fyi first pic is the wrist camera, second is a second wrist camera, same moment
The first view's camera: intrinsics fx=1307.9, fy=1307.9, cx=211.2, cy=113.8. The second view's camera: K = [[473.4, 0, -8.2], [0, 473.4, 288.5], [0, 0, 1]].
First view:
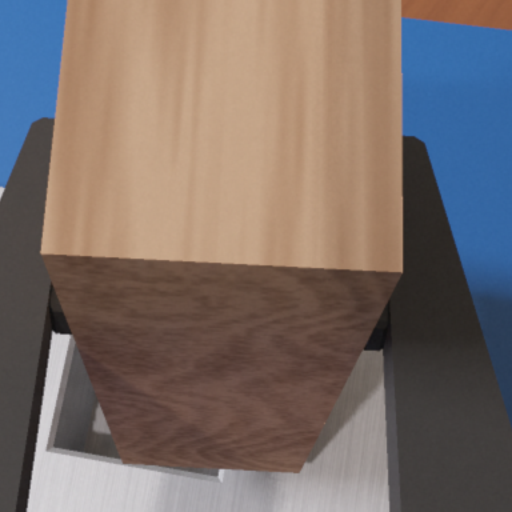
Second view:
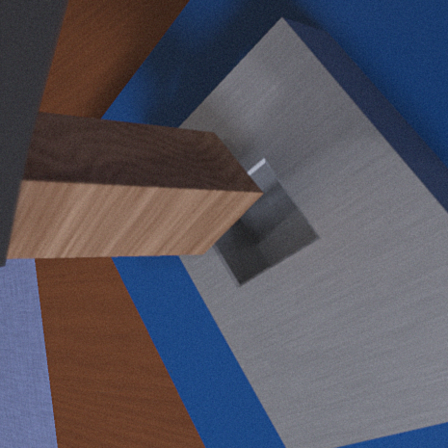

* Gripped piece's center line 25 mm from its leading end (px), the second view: (144, 191)
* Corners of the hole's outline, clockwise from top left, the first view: (86, 282), (246, 307), (217, 476), (51, 446)
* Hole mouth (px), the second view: (250, 225)
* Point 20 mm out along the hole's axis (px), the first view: (128, 355)
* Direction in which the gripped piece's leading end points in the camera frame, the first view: [-0.01, 0.39, 0.92]
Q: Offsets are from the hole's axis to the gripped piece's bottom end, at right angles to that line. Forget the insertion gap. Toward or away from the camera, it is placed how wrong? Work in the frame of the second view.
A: Too far away from the camera
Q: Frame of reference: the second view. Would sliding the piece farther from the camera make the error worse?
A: Yes
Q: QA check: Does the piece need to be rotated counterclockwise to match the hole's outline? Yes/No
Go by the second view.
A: No
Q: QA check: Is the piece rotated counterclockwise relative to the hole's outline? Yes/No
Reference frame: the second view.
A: Yes
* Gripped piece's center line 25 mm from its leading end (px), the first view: (217, 342)
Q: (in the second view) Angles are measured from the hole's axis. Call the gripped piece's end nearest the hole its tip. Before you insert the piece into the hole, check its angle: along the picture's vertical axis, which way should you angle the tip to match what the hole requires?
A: Up
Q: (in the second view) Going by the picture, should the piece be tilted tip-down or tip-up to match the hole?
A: tip-up
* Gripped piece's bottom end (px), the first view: (215, 380)
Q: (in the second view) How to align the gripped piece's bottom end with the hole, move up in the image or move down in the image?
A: Down
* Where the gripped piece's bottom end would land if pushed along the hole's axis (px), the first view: (223, 390)
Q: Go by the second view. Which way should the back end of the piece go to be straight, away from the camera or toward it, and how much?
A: Toward the camera, 7 degrees.
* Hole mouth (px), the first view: (150, 376)
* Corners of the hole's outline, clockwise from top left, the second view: (197, 216), (263, 162), (315, 237), (238, 284)
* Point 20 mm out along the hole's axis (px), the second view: (209, 228)
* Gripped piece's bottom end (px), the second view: (208, 194)
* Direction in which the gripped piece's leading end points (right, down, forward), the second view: [0.92, -0.05, 0.40]
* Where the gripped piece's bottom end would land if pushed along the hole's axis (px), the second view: (231, 194)
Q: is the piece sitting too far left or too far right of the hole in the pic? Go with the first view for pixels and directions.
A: too far right
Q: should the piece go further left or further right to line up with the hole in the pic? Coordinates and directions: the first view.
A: further left
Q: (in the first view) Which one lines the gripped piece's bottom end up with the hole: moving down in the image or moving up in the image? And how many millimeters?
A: 2.5 mm up
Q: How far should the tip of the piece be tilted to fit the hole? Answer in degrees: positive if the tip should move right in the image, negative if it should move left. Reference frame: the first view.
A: +7°
